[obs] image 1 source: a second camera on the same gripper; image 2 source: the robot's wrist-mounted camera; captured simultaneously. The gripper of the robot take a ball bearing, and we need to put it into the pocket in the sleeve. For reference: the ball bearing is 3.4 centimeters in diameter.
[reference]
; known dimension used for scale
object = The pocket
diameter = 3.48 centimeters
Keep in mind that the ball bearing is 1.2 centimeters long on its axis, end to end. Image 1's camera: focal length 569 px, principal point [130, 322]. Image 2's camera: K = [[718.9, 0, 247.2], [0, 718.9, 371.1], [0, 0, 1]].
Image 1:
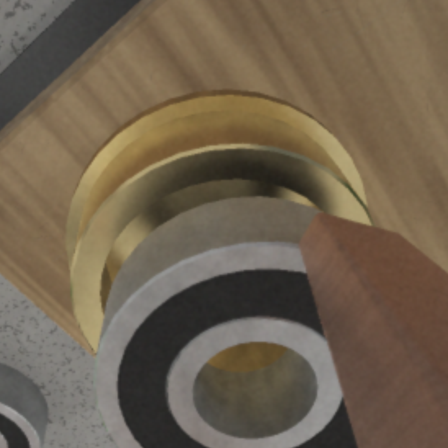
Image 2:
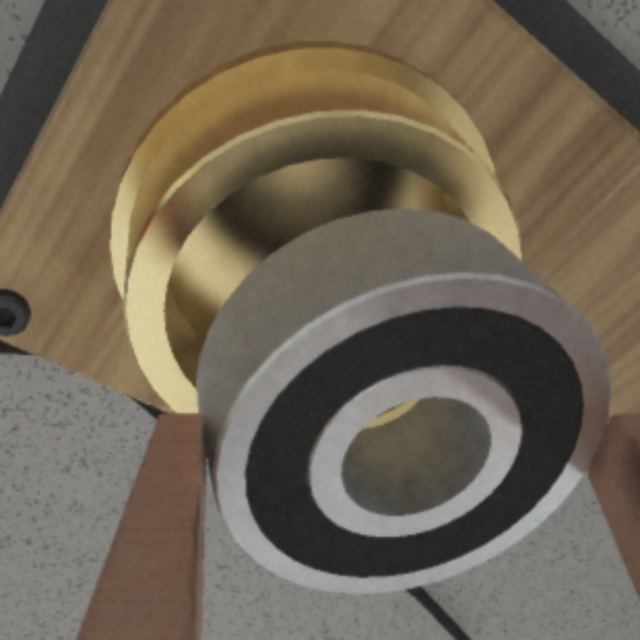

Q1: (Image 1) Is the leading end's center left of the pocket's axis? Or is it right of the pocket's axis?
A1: right

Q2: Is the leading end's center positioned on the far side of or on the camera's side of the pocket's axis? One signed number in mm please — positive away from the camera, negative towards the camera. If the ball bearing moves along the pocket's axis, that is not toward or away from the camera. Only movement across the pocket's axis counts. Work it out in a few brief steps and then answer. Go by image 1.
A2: Image 1: leading end at [242, 329], pocket at [223, 296]
Image 2: leading end at [371, 376], pocket at [325, 313]
Let g be the gap along the axis, d the offset away from image 1's camera, and s the offset to the right in image 1
s ≈ 1.5 mm
In image 1 it looks 4.5 mm out along the axis: 0.58 g + 0.82 d - 0.01 s = 4.5
In image 2 it looks 2.4 mm across the axis (right is positive): -0.97 d + 0.23 s = 2.4
Solving: g = 10.8 mm, d = -2.1 mm
Final answer: -2.1

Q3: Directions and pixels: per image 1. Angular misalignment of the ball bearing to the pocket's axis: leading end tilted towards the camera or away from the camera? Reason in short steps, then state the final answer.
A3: If it were straight, the ball bearing would be seen about 39° from end-on
It's seen about 33° from end-on
Its back end leans 39 - 33 = 6° towards the camera, so its leading end points away from the camera
Final answer: away
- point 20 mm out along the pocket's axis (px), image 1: [242, 396]
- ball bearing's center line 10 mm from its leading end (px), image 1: [251, 379]
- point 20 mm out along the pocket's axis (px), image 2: [365, 441]
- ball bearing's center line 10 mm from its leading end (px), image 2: [406, 441]
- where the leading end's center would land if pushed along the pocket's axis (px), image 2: [348, 313]
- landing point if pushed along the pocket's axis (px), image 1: [231, 282]
